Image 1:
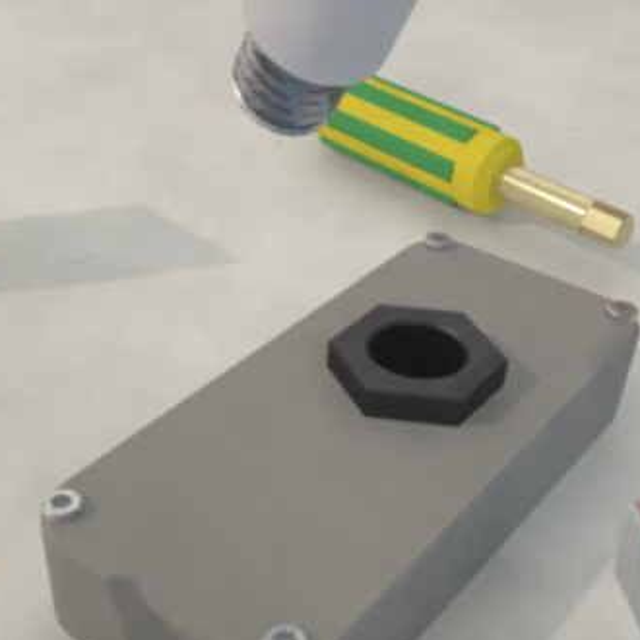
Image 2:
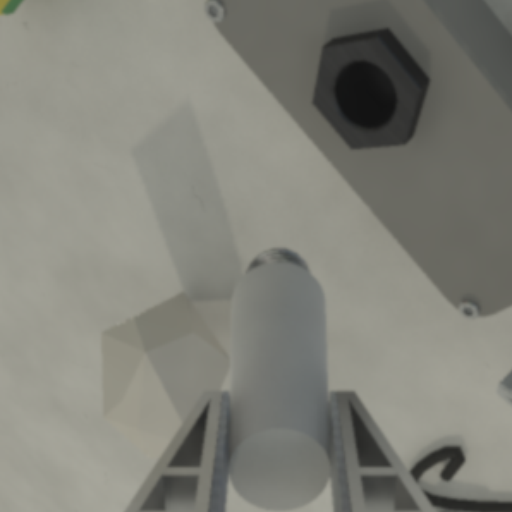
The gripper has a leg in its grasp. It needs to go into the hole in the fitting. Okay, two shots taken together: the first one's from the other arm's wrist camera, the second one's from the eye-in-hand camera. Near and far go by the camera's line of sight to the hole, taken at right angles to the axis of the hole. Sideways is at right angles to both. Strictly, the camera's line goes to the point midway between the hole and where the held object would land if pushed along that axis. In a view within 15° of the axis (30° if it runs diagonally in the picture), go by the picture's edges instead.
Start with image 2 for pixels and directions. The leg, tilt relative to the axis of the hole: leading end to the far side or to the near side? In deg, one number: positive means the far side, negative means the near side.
32

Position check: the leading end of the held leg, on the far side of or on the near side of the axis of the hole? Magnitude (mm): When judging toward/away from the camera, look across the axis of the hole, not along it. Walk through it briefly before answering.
Image 2: leading end at x=278, y=278, hole at x=363, y=96
Image 1: leading end at x=282, y=91, hole at x=418, y=348
Let g be the gap along the axis, d the offset away from image 2's camera, and s the offset downward in image 2
s ≈ 17.3 mm
In image 2 it looks 40.7 mm out along the axis: 0.58 g + 0.81 d - 0.06 s = 40.7
In image 1 it looks 33.8 mm out along the axis: 0.83 g + 0.24 d - 0.5 s = 33.8
Solving: g = 45.7 mm, d = 18.8 mm
Answer: Far side, 18.8 mm
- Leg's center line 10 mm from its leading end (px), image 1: x=304, y=45
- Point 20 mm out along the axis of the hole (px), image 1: x=432, y=246
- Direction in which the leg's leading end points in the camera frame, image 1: [-0.31, 0.29, 0.90]
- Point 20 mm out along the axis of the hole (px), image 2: x=325, y=130
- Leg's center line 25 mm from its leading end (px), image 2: x=278, y=325
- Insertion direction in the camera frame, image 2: [0.52, -0.60, 0.61]
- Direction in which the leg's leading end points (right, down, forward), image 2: [0.00, -0.49, 0.87]
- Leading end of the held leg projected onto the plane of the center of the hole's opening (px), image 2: x=365, y=187
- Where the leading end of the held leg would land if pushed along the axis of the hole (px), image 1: x=273, y=354

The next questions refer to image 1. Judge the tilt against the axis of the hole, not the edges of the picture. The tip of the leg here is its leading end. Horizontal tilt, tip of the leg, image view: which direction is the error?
Left

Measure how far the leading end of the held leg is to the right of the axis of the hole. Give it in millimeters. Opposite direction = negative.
-24.9

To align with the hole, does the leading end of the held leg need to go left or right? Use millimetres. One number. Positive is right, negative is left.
24.9
